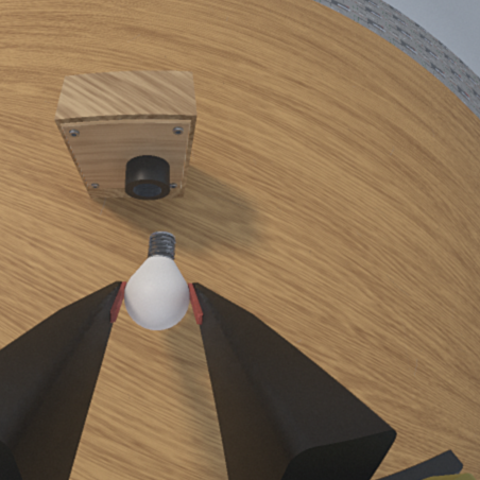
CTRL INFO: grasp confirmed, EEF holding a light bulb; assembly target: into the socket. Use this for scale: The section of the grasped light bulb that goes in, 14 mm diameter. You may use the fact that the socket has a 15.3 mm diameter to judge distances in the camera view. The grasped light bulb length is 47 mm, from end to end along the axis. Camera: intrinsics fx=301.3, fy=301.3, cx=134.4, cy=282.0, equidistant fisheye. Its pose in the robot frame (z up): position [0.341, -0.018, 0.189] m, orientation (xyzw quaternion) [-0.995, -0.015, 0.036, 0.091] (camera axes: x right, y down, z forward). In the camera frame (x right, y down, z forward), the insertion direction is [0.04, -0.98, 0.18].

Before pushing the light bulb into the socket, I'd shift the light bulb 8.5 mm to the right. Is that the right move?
Not yet. That move goes the wrong way. Tilt the light bulb's tail end 4° to the right and 9° further from the camera, pivoting on its leading end. Shift the light bulb 8.5 mm to the left. Then slide it straight in.
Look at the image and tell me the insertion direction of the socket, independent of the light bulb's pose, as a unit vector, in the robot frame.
[0.00, 1.00, 0.00]
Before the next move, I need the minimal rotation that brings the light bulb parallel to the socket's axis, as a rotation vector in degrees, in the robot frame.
[10, 0, 4]
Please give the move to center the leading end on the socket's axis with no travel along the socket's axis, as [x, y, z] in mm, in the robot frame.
[-8.5, 0.0, 0.1]
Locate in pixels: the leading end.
[162, 237]
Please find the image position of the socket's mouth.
[147, 190]
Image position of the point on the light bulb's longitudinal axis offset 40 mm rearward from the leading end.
[155, 314]
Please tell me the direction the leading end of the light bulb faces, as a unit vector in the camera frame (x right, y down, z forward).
[0.12, -0.93, 0.33]
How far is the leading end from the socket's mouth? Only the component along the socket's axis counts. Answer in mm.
26.8 mm
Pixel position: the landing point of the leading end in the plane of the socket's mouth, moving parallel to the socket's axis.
[163, 190]
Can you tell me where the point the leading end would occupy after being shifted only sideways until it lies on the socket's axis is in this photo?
[146, 237]
